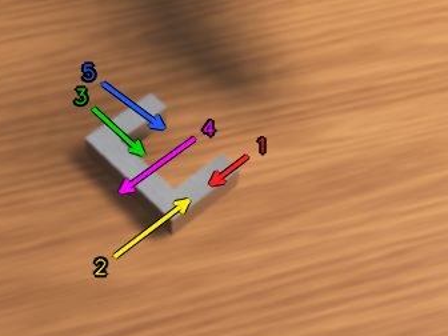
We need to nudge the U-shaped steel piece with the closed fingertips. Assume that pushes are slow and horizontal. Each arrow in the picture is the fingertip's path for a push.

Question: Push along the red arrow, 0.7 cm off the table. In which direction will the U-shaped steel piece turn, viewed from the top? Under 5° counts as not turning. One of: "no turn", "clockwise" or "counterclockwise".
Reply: clockwise
